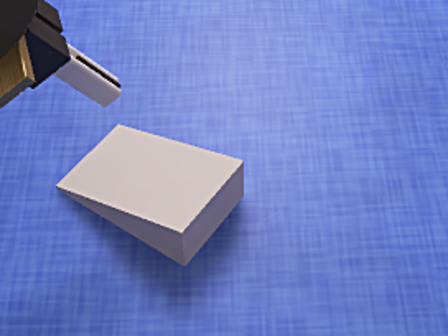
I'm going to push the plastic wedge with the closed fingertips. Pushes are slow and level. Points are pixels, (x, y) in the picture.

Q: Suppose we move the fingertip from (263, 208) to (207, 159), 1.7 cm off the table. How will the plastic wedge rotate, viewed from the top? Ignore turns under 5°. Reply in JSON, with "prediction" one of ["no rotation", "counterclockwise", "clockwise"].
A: {"prediction": "counterclockwise"}
